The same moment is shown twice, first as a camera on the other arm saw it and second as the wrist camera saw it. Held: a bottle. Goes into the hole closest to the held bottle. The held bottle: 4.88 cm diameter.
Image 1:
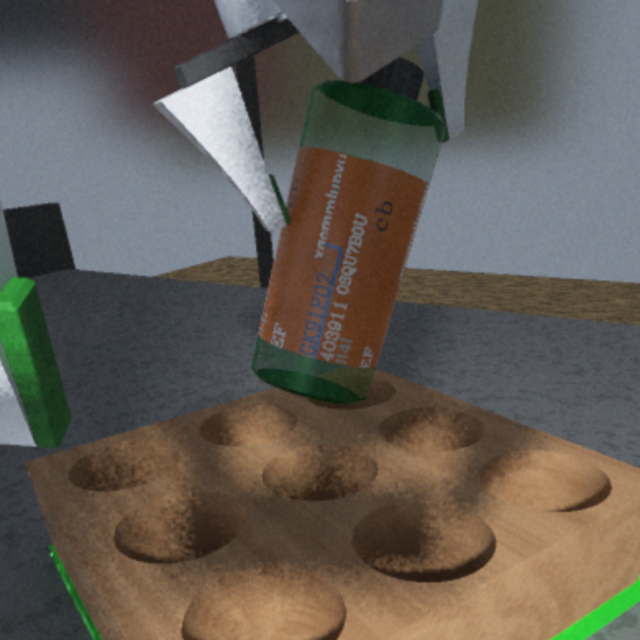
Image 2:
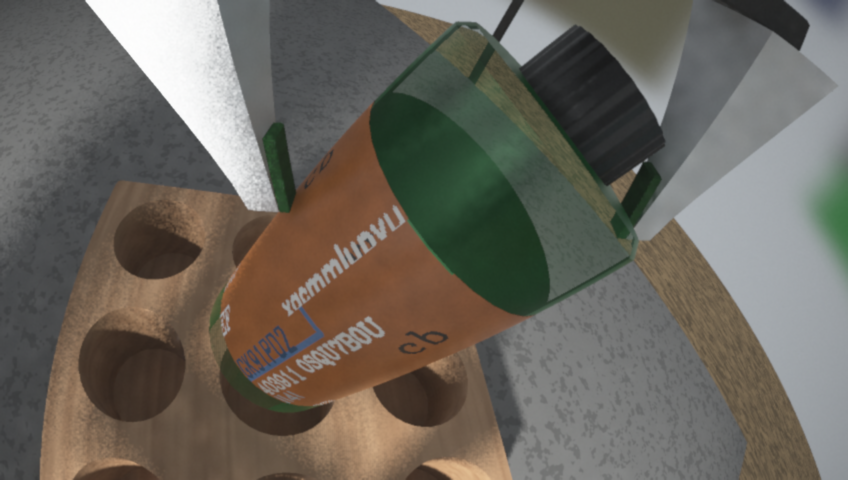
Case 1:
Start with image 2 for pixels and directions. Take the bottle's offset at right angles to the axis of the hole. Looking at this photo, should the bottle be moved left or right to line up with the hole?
It should be moved right.
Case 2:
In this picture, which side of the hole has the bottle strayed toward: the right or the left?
It has strayed toward the left.
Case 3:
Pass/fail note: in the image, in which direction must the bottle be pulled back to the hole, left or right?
Right
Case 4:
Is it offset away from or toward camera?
Toward
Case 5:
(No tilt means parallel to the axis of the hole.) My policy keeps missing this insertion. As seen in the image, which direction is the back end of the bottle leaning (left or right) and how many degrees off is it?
Right, 20 degrees
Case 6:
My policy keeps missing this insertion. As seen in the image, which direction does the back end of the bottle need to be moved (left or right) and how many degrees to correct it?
Left, 20 degrees
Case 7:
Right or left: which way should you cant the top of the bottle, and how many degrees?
Left, 20 degrees
